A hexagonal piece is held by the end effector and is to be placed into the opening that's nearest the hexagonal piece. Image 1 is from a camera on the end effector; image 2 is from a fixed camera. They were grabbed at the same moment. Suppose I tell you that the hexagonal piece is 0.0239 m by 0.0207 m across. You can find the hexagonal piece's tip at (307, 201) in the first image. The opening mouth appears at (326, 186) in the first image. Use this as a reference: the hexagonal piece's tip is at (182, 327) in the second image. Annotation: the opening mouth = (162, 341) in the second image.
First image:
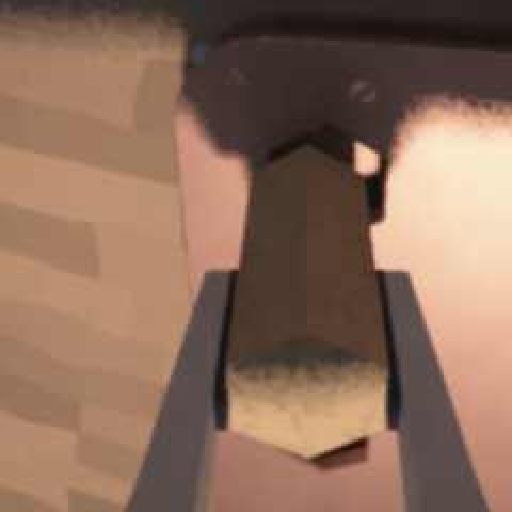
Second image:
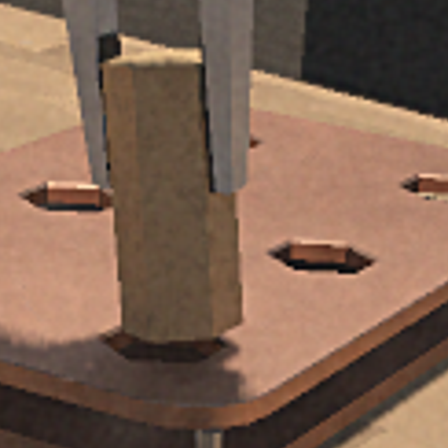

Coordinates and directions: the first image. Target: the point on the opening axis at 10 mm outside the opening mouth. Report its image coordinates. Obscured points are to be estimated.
(319, 212)

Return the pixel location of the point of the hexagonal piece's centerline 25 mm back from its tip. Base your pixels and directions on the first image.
(307, 281)

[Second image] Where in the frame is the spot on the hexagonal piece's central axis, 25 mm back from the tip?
(174, 199)

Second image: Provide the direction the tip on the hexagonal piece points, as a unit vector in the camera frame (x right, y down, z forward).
[0.07, 0.93, 0.36]

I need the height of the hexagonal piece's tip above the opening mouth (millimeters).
3.2

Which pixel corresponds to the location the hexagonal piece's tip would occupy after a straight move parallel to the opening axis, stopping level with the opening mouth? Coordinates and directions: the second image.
(181, 342)

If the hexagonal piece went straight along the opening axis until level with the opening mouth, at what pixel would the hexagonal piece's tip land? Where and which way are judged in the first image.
(309, 193)

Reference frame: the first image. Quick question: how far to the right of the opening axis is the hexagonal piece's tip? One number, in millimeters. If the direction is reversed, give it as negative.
-2.7

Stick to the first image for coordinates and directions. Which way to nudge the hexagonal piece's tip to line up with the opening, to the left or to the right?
right

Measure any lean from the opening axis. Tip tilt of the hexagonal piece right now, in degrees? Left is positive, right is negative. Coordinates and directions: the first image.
+9°

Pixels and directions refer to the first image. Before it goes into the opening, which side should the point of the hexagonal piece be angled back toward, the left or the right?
It should be angled back toward the right.

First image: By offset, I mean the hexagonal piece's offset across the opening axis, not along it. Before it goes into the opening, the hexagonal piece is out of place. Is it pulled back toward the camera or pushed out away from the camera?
Pushed out

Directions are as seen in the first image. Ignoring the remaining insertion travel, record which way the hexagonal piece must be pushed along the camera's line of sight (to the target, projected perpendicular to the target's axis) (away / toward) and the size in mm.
Toward, 2.7 mm

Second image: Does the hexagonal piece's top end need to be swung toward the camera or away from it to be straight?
The top end needs to be swung toward the camera.

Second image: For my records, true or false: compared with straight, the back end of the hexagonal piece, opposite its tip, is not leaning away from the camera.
False
